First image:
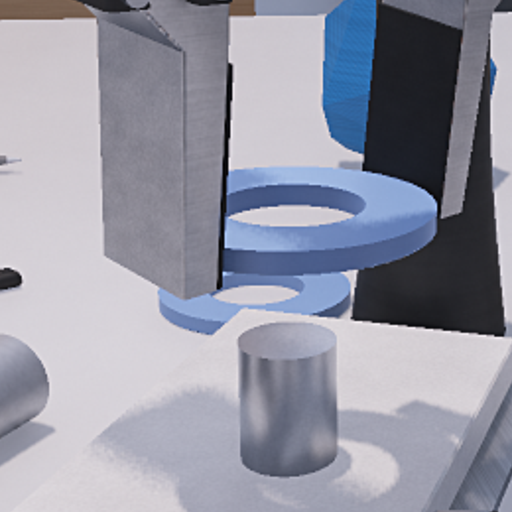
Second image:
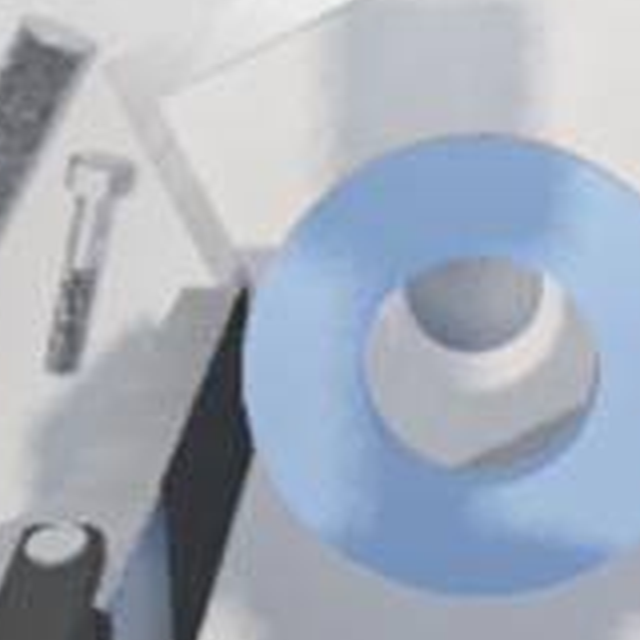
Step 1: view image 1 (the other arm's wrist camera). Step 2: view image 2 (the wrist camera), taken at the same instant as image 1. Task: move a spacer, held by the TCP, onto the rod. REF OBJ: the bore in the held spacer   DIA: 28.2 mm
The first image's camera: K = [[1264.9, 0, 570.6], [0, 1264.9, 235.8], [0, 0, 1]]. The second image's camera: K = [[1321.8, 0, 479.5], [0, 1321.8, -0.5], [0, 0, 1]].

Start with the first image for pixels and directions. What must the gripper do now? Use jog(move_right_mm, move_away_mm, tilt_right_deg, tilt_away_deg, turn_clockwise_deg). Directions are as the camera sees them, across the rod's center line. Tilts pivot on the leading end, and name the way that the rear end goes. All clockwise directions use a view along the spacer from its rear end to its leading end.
jog(-1.4, 0.4, 0, 0, 0)
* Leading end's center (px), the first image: [292, 226]
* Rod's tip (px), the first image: [287, 339]
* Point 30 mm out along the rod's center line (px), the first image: [284, 196]
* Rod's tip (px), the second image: [474, 285]
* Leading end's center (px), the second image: [479, 358]
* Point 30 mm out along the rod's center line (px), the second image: [473, 367]
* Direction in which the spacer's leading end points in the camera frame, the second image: [0.00, -0.10, 0.99]
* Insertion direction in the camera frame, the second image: [0.00, -0.10, 0.99]
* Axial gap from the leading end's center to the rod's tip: 23.9 mm
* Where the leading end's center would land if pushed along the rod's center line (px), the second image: [479, 294]
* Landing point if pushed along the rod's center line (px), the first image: [294, 340]
